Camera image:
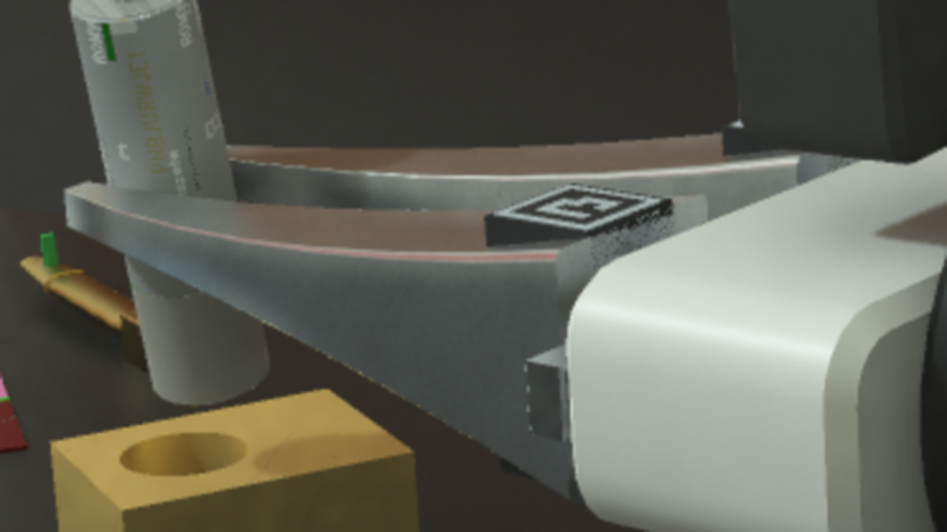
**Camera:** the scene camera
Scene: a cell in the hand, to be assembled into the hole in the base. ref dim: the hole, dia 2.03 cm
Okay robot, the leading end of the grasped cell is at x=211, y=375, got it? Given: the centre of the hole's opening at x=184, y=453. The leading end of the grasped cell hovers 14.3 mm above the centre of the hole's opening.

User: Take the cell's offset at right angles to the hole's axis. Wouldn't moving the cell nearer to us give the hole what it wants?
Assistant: No

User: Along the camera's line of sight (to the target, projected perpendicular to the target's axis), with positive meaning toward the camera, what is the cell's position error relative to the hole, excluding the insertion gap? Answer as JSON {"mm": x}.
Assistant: {"mm": 6}

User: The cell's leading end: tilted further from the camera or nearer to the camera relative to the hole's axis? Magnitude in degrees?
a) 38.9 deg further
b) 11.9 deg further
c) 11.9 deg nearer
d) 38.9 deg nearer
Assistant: b

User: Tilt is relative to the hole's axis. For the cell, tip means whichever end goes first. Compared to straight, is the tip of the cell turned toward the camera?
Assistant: No

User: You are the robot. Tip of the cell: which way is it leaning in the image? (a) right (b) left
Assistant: a

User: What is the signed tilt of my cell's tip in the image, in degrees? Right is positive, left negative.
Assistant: 6.1°

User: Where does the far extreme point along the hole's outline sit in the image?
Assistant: x=182, y=433

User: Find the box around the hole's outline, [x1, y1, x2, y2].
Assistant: [119, 432, 249, 476]

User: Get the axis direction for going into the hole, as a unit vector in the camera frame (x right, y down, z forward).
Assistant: [0.08, 0.96, 0.26]

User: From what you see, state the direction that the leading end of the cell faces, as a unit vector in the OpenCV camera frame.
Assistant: [0.17, 0.88, 0.45]

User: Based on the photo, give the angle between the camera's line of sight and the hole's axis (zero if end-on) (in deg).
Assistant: 70.9 deg

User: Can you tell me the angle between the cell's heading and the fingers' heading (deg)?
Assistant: 85.7 deg

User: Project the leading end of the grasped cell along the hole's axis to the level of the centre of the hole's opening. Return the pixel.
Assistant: x=219, y=463

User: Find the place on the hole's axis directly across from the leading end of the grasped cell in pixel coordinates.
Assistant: x=176, y=367
